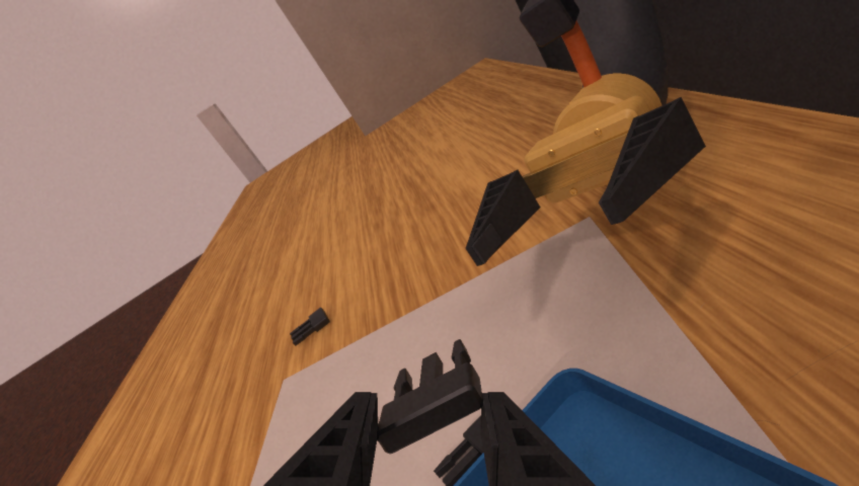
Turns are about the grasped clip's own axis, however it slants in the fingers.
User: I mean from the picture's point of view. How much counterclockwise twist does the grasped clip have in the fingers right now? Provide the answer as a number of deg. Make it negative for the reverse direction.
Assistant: 30
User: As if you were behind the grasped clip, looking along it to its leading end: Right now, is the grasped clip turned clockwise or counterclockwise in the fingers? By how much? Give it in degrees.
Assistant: 30 degrees counterclockwise
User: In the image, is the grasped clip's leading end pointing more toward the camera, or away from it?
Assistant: away
